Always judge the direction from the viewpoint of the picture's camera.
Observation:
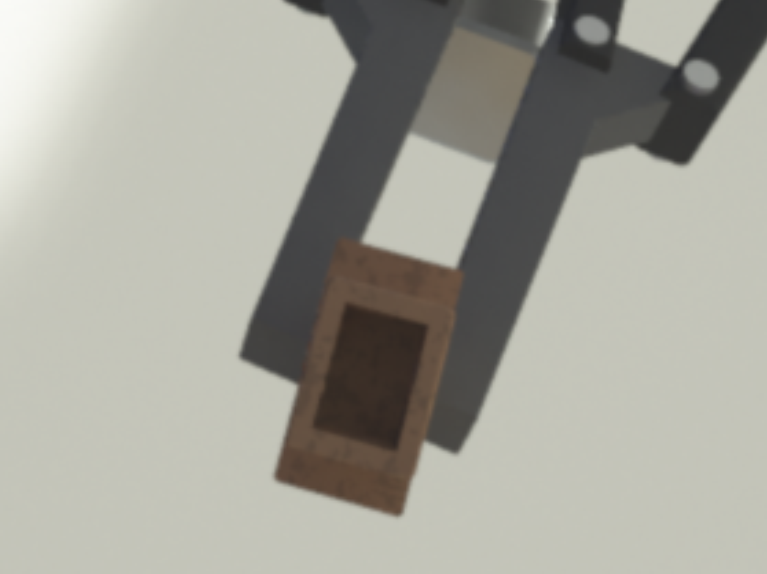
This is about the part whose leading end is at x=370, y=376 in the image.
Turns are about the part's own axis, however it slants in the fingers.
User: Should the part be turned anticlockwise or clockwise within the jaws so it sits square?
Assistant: Clockwise
